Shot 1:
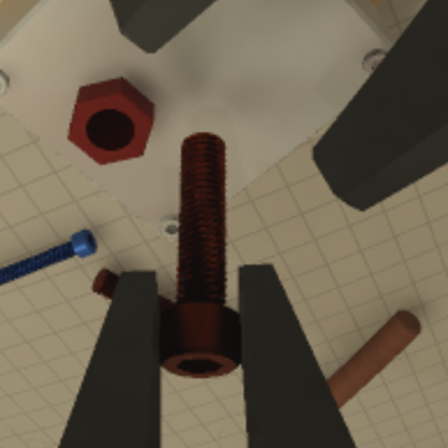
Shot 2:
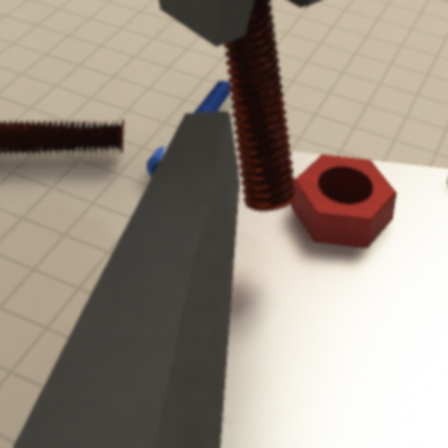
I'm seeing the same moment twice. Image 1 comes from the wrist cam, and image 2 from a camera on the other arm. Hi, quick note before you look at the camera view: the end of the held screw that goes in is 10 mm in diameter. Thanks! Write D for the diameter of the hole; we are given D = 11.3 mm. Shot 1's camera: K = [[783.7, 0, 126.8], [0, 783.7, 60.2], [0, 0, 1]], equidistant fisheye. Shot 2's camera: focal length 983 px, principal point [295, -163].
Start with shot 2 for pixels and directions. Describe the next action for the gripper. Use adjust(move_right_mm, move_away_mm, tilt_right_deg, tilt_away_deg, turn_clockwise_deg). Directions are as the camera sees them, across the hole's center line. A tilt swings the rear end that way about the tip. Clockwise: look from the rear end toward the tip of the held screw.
adjust(13.8, 15.6, 13, -16, 0)
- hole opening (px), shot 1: [110, 130]
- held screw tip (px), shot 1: [203, 144]
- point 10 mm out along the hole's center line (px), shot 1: [107, 154]
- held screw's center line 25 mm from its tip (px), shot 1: [202, 244]
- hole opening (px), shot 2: [345, 184]
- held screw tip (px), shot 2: [270, 200]
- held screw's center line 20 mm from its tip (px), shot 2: [256, 93]
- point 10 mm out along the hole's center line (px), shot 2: [350, 143]
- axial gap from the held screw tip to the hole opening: 7.2 mm
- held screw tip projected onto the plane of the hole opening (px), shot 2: [267, 231]
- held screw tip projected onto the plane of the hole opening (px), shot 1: [202, 127]

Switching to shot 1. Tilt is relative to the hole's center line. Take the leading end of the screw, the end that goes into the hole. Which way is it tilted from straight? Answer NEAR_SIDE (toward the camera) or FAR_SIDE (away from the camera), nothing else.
NEAR_SIDE
